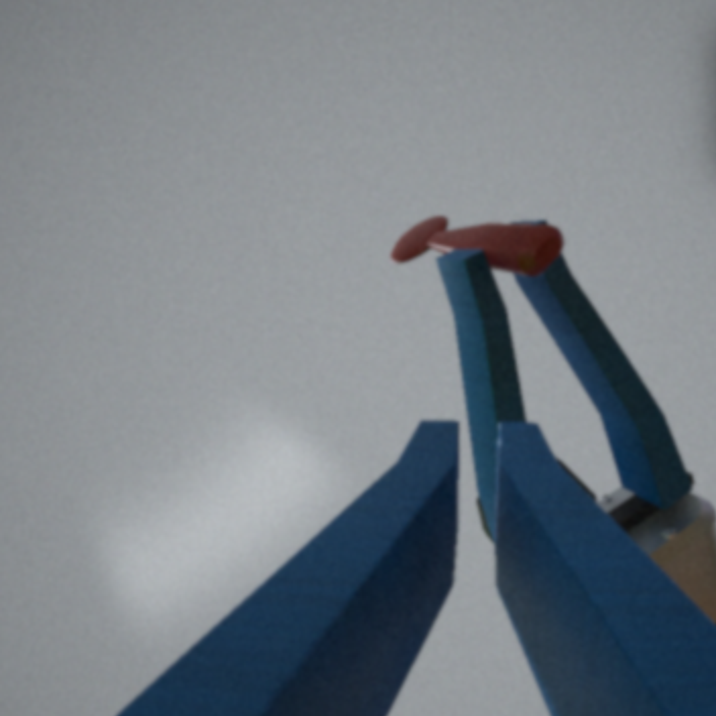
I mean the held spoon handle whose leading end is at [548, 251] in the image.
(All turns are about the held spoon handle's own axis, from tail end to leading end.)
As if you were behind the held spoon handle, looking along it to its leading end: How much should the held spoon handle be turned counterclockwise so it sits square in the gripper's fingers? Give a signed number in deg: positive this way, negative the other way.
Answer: 20
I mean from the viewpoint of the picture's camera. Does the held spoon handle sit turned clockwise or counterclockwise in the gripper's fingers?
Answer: Counterclockwise
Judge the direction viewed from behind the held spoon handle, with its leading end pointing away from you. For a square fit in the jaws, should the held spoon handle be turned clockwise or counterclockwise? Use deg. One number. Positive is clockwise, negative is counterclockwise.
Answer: -20
